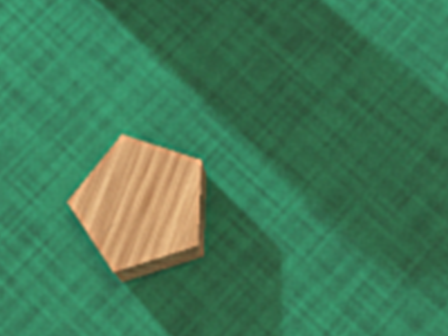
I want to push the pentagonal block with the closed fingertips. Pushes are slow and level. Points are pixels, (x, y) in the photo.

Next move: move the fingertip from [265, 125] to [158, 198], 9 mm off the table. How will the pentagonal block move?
It slides along with almost no turn.
